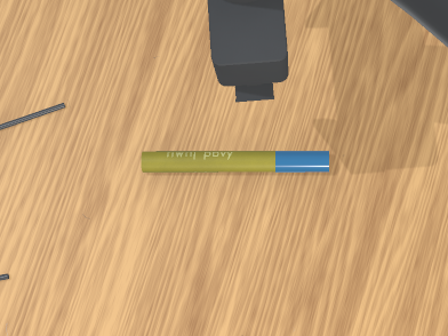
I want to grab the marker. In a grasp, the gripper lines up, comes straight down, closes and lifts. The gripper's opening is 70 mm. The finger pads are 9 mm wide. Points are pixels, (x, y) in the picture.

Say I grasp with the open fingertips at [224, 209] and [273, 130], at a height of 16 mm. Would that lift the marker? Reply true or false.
false
